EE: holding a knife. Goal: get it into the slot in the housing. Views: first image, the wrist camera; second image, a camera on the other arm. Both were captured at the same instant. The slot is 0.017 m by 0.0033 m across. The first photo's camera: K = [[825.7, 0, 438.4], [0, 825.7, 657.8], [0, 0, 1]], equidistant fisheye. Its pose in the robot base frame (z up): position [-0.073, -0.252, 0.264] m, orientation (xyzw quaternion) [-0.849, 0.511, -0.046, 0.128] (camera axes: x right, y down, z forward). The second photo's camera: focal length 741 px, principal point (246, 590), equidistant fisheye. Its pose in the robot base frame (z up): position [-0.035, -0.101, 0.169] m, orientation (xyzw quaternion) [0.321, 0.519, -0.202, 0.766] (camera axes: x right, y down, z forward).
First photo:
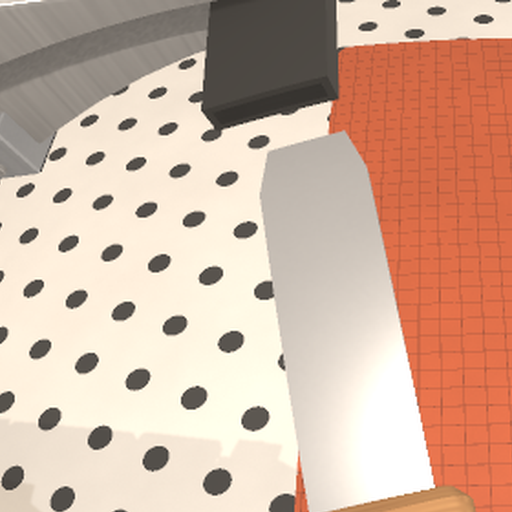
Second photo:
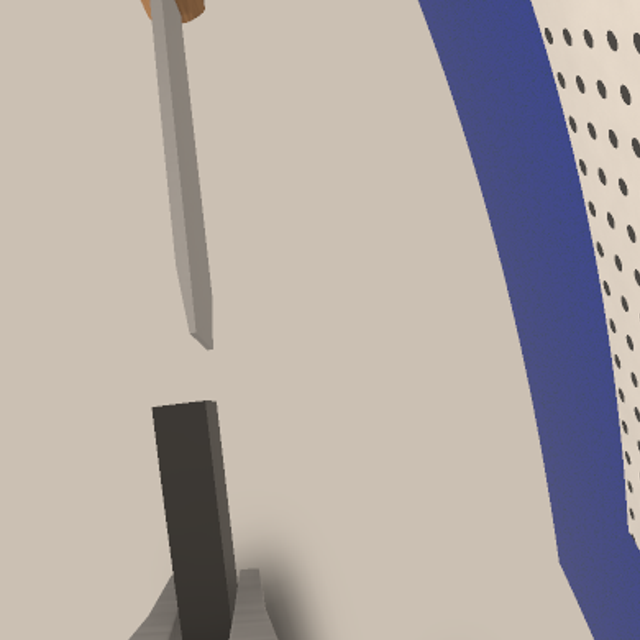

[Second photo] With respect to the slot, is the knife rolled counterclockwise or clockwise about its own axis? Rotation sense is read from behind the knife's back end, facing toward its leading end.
clockwise
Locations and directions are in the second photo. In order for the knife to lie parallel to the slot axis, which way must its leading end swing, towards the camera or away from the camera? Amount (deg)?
7 degrees away
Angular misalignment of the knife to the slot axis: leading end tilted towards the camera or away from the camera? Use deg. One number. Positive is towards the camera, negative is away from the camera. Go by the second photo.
+7
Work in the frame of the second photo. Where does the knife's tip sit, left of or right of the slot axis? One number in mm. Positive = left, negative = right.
-2.6
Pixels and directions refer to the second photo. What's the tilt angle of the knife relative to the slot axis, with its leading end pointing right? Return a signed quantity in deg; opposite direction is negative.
0
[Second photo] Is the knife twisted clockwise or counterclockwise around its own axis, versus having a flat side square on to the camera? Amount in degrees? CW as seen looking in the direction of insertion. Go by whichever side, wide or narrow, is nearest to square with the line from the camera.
10 degrees clockwise
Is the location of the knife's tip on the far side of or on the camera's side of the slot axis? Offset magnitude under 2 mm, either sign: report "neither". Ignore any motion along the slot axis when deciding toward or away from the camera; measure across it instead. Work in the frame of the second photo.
far side
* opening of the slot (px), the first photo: (269, 103)
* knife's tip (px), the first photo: (306, 142)
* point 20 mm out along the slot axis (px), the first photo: (268, 210)
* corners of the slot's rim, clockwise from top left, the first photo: (212, 112), (321, 83), (328, 96), (221, 124)
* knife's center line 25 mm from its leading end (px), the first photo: (331, 282)
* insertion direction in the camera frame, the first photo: [-0.08, -1.00, 0.04]
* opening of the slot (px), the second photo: (187, 403)
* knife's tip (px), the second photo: (201, 341)
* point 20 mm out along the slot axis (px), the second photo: (169, 241)
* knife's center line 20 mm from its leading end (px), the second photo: (186, 197)
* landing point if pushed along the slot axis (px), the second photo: (208, 401)
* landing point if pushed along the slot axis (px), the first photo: (306, 104)
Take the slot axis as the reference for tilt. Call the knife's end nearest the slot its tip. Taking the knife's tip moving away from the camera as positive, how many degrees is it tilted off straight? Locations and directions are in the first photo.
3°
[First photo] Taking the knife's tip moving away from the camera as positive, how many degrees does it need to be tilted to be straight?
-3°
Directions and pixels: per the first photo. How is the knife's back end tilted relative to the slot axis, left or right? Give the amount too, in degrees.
6 degrees right
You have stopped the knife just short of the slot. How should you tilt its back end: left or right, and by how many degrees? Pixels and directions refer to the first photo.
Left, 6°
